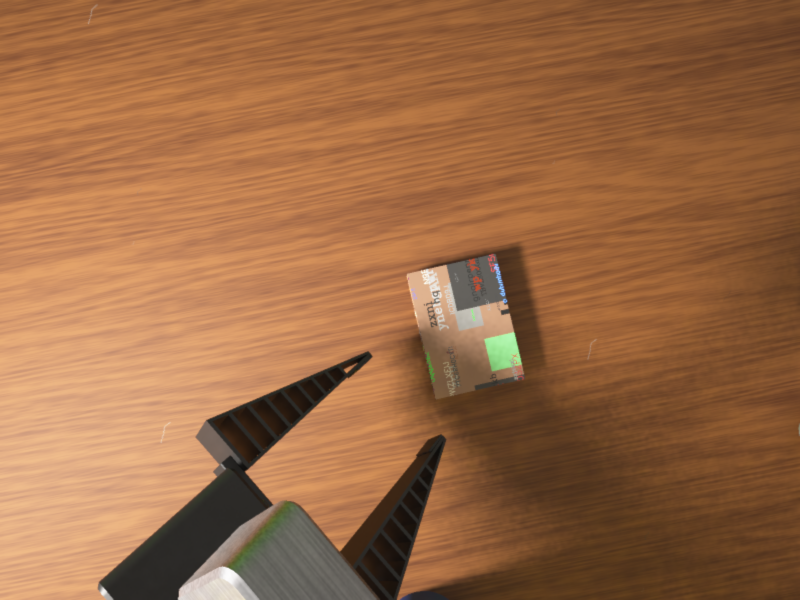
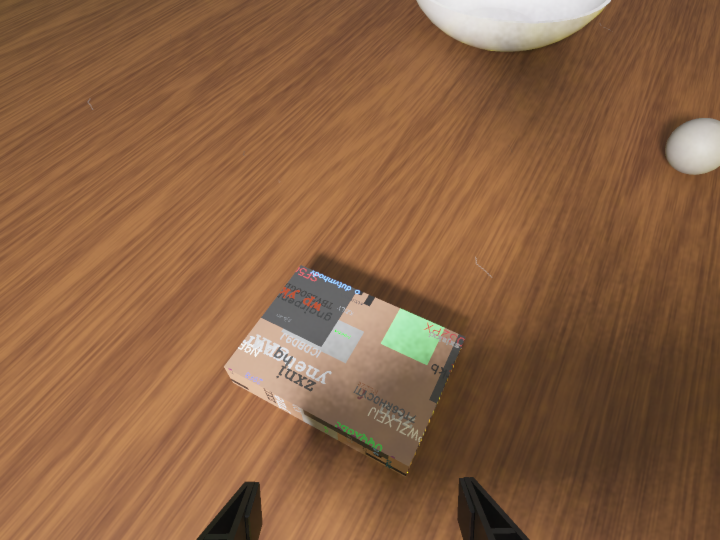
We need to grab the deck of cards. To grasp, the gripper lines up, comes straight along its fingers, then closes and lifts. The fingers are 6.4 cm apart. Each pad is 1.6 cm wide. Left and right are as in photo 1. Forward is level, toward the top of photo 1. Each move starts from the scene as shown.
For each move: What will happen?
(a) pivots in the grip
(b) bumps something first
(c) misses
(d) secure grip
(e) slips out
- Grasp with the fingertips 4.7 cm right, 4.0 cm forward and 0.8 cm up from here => c
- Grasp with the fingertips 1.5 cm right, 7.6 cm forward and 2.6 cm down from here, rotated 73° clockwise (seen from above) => e
